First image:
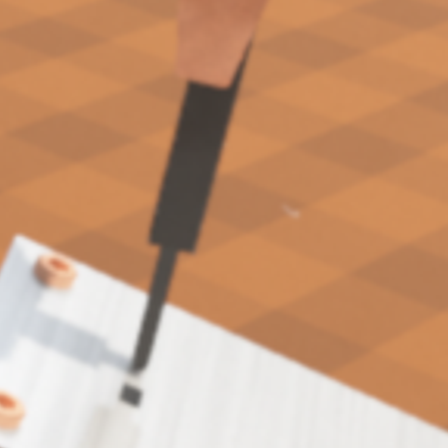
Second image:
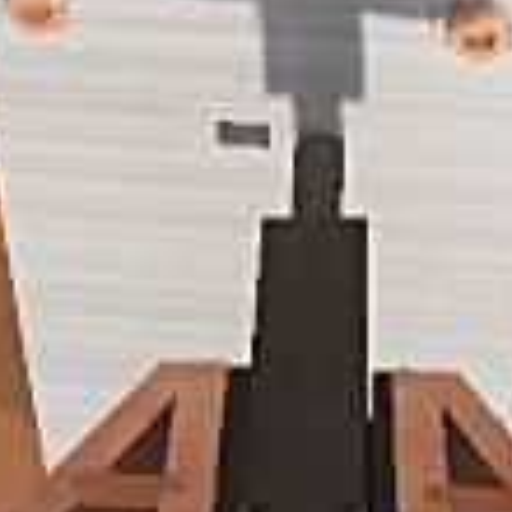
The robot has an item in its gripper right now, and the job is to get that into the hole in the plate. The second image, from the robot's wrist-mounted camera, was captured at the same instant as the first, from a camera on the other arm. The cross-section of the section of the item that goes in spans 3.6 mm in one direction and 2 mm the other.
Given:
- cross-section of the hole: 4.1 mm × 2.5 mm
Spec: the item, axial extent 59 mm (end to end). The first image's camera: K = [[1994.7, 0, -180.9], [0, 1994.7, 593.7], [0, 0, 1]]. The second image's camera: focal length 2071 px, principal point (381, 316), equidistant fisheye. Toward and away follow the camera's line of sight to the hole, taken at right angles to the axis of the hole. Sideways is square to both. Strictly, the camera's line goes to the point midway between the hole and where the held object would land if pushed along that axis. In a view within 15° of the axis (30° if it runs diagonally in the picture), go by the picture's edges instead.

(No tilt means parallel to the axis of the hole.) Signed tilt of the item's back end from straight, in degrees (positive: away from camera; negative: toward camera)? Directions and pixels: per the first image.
+4°

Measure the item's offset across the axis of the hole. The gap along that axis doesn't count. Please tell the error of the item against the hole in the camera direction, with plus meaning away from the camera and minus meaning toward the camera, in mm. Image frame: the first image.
+5.8 mm

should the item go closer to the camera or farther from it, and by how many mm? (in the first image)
closer to the camera, 5.8 mm

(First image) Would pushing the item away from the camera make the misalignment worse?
Yes

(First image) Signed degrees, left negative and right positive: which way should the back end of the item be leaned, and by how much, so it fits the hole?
+13°

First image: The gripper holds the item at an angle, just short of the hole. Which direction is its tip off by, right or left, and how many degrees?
Right, 13 degrees
